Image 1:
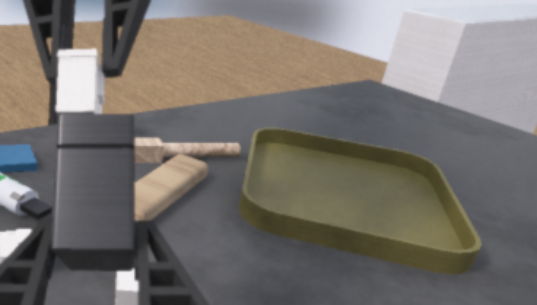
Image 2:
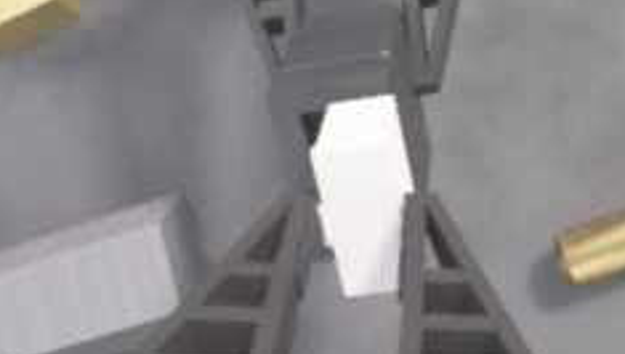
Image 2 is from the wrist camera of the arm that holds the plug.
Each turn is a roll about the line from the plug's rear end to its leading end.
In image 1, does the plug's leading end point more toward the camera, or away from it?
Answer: Toward

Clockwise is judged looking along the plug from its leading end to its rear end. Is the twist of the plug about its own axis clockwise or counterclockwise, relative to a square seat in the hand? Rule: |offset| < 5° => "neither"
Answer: Clockwise
